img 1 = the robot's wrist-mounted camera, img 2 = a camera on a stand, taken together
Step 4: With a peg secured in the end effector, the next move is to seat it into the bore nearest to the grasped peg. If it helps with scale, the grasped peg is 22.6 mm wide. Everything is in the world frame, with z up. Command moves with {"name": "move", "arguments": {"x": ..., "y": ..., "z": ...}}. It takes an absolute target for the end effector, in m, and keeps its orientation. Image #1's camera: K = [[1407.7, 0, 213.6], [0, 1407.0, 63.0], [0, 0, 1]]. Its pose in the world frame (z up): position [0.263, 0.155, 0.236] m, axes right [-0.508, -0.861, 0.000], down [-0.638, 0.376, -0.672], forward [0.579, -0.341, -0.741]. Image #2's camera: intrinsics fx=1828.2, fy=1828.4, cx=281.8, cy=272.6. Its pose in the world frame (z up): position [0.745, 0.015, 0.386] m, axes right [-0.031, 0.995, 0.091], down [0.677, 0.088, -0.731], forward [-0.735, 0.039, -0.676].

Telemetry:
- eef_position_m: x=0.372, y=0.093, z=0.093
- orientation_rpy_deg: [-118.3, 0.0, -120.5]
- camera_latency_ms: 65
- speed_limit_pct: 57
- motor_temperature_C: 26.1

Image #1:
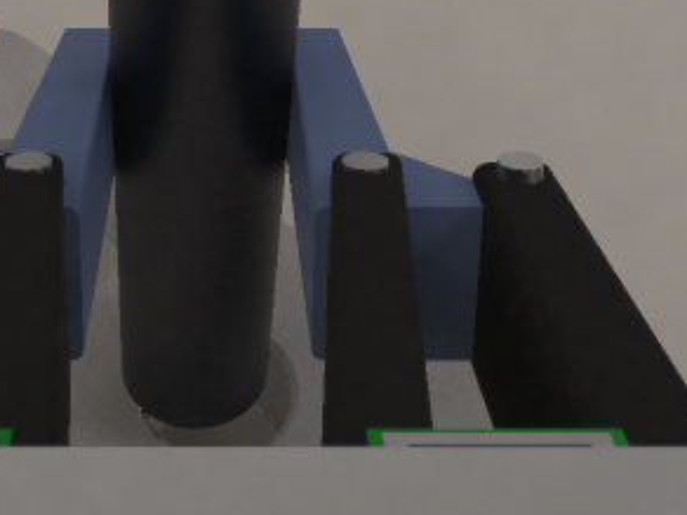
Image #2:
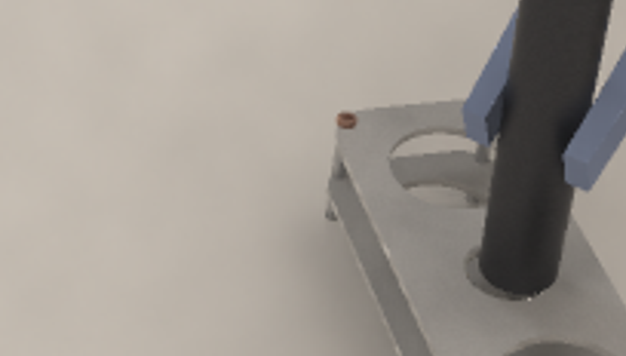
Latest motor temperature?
26.1 C
